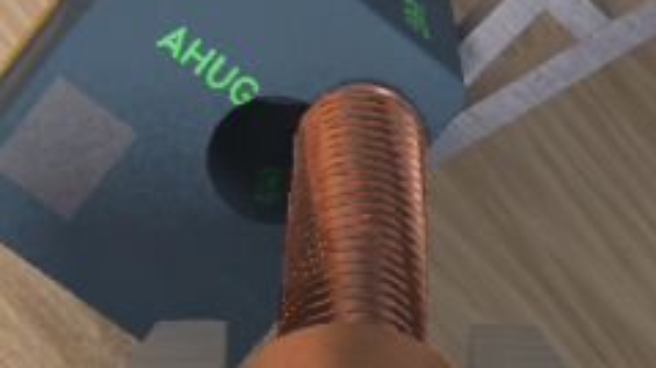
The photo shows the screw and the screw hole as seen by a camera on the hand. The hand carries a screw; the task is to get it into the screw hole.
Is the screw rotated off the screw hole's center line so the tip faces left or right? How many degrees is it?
1° right

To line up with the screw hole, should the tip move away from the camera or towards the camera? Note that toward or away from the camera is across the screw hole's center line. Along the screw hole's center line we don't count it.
Away

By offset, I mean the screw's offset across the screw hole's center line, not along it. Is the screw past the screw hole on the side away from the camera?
No

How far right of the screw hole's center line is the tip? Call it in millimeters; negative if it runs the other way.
+8

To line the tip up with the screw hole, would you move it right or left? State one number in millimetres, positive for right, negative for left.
-8

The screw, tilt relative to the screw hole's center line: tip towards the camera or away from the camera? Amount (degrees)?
6° towards

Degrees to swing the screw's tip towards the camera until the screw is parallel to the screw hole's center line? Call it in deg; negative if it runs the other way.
-6
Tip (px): [361, 140]
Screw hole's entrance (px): [275, 160]
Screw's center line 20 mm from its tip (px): [356, 245]
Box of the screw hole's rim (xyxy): [206, 95, 344, 224]
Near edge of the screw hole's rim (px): [276, 95]
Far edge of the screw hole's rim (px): [274, 224]
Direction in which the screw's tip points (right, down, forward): [0.01, -0.51, 0.86]

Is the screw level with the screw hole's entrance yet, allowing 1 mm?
Yes
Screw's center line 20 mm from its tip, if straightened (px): [363, 223]
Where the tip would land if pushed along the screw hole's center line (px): [361, 138]
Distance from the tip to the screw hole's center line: 8 mm
